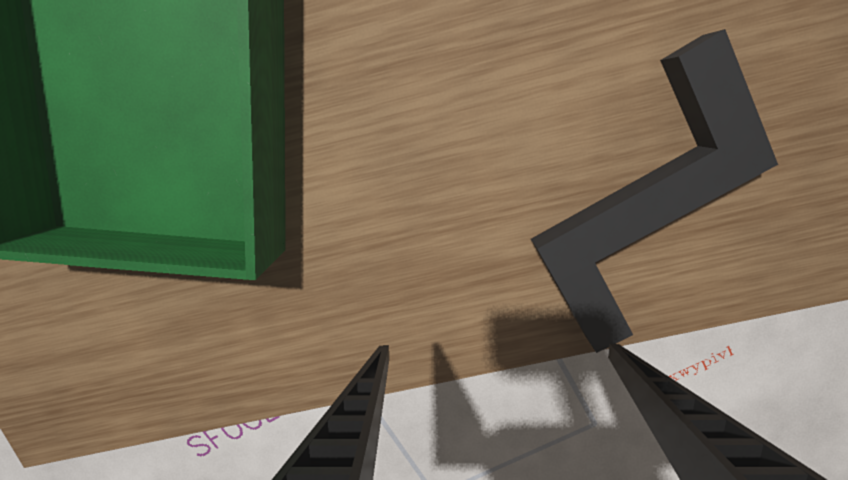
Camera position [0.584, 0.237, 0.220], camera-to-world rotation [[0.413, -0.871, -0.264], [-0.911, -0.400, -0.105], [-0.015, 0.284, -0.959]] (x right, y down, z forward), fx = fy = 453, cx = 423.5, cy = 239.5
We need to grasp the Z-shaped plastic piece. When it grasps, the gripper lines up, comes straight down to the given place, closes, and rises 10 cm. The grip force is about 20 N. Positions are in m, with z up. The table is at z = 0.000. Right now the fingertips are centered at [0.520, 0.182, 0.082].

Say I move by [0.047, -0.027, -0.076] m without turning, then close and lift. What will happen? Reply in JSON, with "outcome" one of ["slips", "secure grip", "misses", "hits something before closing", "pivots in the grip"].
{"outcome": "hits something before closing"}

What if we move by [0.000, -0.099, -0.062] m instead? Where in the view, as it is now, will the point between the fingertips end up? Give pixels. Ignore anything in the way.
[658, 360]

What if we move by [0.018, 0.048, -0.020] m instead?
[395, 231]

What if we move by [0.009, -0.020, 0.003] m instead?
[564, 355]
